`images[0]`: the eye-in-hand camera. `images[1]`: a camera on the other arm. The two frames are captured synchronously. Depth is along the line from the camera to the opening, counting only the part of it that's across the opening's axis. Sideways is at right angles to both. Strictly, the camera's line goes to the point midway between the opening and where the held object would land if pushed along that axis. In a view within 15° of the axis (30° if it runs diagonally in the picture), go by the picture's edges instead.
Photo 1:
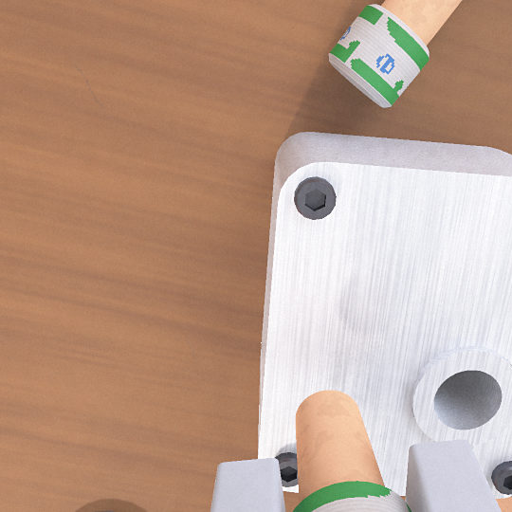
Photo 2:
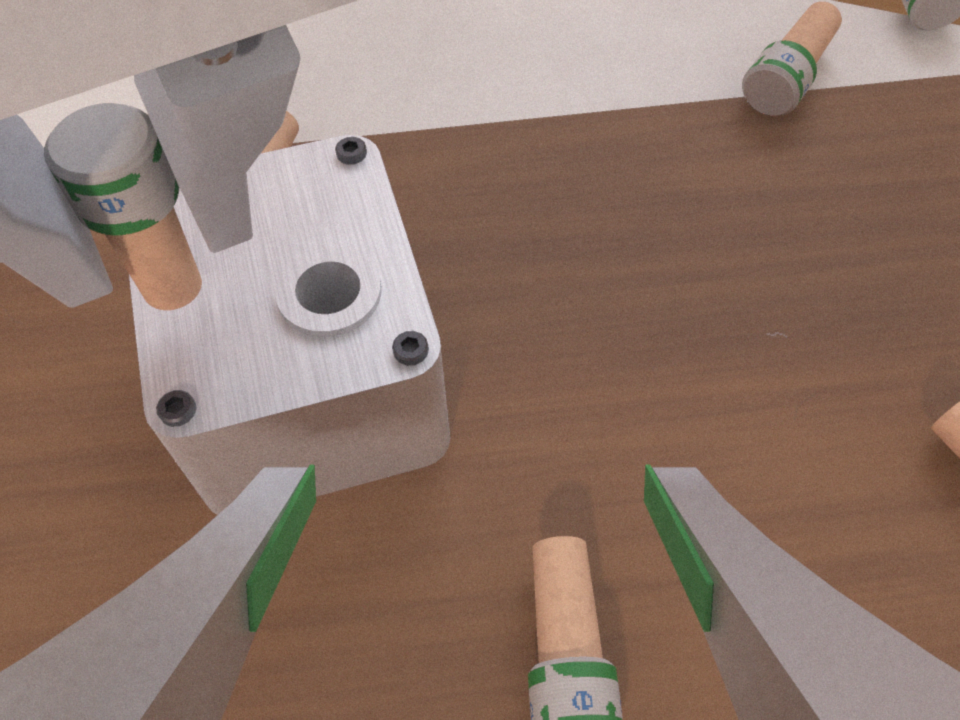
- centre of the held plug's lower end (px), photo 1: [327, 418]
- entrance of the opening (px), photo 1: [467, 400]
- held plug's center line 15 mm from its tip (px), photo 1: [340, 487]
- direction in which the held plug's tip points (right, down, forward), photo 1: [-0.07, -0.33, 0.94]
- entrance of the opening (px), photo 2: [327, 287]
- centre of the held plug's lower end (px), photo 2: [172, 286]
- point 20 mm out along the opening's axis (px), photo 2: [307, 214]
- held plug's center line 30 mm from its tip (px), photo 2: [110, 161]
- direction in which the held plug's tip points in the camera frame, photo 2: [0.00, 0.52, 0.85]
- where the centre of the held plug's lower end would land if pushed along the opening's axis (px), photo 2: [187, 315]
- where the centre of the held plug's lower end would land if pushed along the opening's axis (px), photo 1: [322, 387]
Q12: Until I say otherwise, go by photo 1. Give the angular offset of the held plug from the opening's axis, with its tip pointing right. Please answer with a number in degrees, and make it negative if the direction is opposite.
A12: -1
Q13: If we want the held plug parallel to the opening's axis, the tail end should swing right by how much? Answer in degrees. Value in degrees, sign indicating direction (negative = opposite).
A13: -1
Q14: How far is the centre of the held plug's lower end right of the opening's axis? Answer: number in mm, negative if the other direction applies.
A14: -22.2
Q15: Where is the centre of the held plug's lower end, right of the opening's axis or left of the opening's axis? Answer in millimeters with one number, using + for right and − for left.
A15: -22.2
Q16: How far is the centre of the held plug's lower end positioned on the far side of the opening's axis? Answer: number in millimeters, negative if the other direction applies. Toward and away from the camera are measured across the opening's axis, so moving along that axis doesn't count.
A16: -12.2
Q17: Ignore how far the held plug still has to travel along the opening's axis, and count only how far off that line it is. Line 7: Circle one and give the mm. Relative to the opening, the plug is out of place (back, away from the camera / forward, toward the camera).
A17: Forward, toward the camera, 12.2 mm
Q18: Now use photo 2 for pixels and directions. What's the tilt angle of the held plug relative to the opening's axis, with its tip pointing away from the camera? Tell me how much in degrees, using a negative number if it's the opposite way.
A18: 0
